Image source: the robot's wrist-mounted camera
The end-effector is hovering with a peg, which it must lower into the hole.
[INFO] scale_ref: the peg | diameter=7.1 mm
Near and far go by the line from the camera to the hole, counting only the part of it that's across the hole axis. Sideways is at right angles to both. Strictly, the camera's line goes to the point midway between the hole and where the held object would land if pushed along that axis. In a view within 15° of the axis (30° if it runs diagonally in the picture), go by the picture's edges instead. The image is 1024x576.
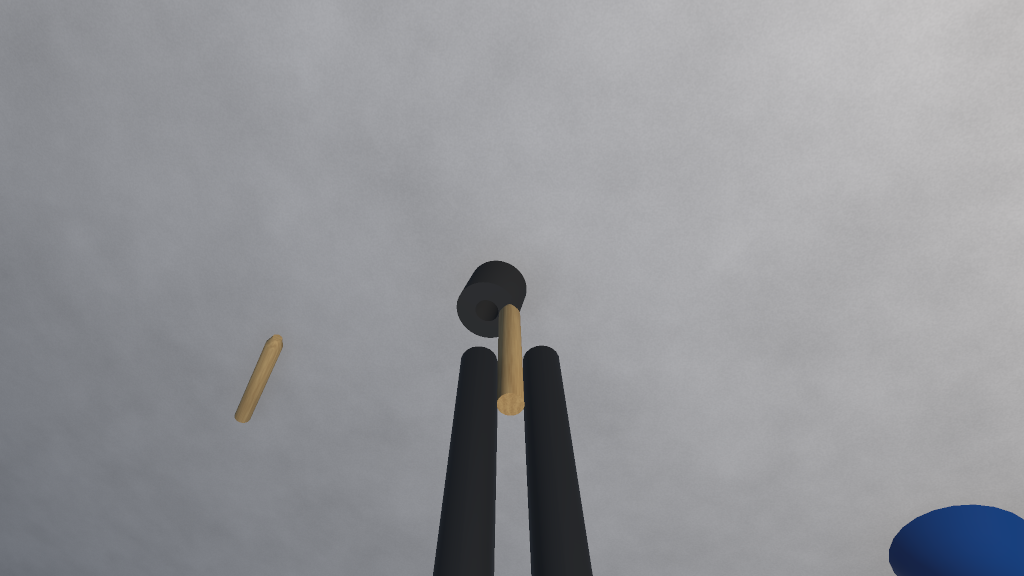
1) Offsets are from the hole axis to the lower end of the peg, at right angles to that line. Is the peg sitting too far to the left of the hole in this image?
No
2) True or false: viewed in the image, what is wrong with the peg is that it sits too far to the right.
True
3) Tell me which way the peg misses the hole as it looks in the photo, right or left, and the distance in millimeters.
Right, 7 millimeters
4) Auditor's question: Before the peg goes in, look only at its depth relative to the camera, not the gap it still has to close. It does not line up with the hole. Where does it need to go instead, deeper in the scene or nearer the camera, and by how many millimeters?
Deeper in the scene, 6 mm
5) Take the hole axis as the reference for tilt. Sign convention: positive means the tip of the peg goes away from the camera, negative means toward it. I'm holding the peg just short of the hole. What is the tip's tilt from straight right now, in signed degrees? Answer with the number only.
4
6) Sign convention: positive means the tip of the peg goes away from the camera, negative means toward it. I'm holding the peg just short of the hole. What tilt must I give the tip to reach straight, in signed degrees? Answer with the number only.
-4
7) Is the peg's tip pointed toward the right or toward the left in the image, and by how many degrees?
Toward the left, 10°
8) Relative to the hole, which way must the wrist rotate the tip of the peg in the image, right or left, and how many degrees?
Right, 10 degrees
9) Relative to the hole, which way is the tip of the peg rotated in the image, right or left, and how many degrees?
Left, 10 degrees
